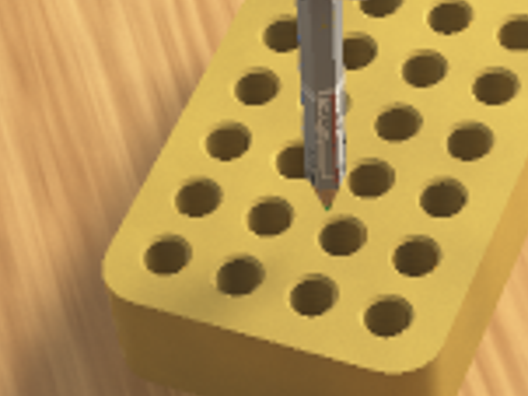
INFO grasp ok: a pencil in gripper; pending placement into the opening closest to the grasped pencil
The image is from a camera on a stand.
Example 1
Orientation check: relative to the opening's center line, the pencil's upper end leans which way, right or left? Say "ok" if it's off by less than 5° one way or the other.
ok

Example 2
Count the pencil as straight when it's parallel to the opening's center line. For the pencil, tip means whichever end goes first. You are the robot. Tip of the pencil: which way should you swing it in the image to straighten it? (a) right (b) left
a
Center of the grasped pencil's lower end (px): [327, 209]
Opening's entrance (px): [340, 235]
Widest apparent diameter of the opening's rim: 45 px
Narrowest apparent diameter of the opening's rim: 35 px
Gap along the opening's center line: 10.1 mm
